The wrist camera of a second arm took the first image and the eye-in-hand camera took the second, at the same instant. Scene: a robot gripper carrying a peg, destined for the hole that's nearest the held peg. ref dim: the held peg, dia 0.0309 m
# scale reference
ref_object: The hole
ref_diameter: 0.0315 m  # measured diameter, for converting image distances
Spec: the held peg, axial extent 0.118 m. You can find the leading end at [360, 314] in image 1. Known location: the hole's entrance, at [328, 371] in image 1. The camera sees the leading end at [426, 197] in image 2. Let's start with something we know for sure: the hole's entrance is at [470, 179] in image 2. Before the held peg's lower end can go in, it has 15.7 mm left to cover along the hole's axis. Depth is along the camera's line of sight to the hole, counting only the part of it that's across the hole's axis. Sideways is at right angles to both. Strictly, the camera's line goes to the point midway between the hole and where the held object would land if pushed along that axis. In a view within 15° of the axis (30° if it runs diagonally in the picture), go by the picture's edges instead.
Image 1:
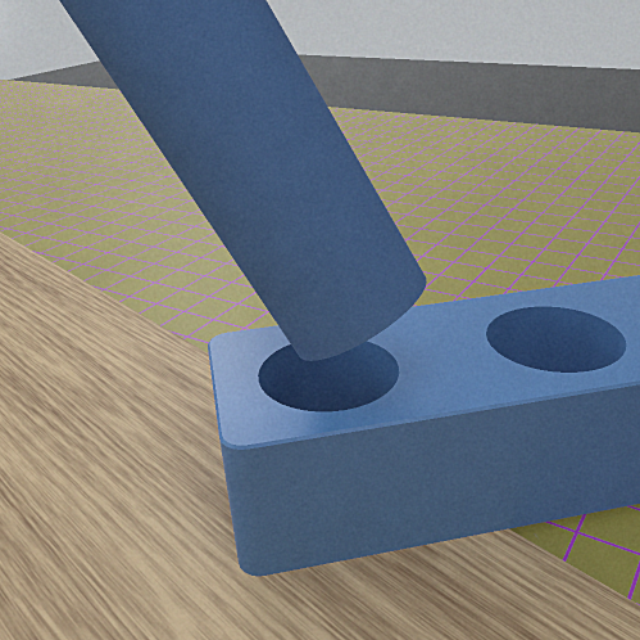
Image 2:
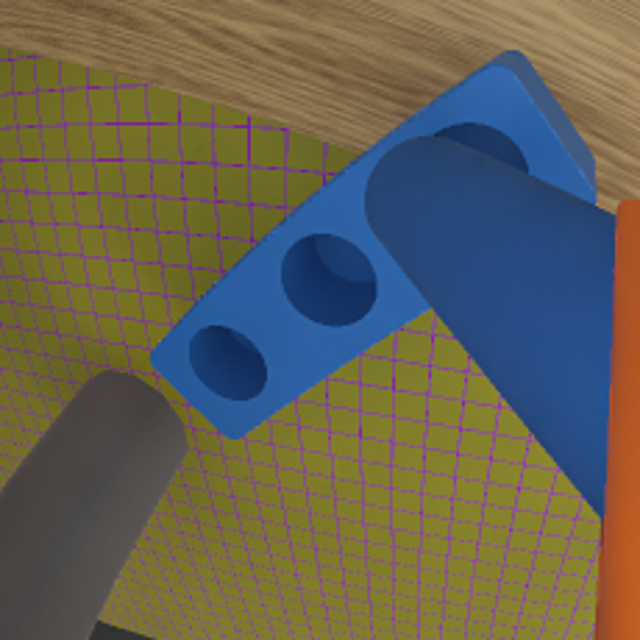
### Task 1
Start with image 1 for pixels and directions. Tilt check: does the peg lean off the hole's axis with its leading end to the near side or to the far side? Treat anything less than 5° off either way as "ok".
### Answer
Near side

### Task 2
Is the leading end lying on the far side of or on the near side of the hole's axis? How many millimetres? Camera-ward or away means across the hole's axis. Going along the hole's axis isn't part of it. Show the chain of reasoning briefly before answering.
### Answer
Image 1: leading end at [360, 314], hole at [328, 371]
Image 2: leading end at [426, 197], hole at [470, 179]
Let g be the gap along the axis, d the offset away from image 1's camera, and s the offset to the right in image 1
s ≈ 7.4 mm
In image 1 it looks 11.3 mm out along the axis: 0.85 g + 0.53 d - 0.01 s = 11.3
In image 2 it looks -7.5 mm across the axis (right is positive): 0.78 d - 0.62 s = -7.5
Solving: g = 15.7 mm, d = -3.7 mm
Final answer: Near side, 3.7 mm

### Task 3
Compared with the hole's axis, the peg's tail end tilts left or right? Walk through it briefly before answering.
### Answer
Leading end at [360, 314]
50 mm back along its center line: [224, 96]
If it were straight, that would be at [353, 57]
The difference has a component of 133.2 px left
At about 5.57 px/mm, that's 133.2 / 5.57 = 23.9 mm
Its tail end leans asin(23.9 / 50) = 29° that way, so its leading end points right
Final answer: Left
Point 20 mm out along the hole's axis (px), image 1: [324, 289]
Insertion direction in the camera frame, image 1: [0.05, 0.87, 0.50]
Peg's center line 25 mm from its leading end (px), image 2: [458, 222]
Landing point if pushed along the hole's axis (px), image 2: [439, 178]
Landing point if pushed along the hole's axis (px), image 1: [362, 378]
